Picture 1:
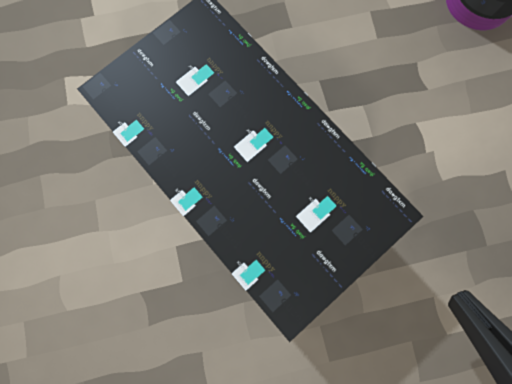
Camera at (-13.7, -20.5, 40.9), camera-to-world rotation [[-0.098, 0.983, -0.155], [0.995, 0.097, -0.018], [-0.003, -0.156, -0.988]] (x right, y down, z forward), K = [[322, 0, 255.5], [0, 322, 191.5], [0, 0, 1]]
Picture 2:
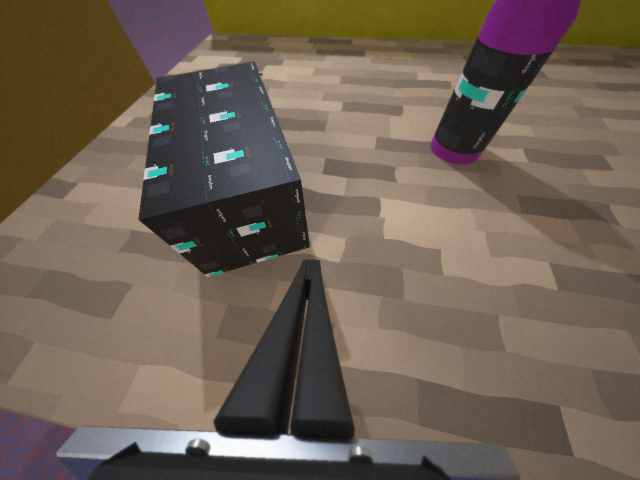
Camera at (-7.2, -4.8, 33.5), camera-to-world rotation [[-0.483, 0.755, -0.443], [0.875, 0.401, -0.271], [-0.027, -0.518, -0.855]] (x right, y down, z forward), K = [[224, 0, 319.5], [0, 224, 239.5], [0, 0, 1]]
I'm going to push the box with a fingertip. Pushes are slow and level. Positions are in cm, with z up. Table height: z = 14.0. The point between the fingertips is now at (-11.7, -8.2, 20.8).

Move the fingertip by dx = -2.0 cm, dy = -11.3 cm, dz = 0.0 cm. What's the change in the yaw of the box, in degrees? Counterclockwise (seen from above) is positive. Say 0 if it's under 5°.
-15

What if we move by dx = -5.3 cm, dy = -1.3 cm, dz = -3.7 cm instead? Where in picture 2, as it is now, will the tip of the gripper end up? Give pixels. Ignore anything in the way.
(331, 230)

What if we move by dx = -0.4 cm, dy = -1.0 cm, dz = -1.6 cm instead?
(304, 267)
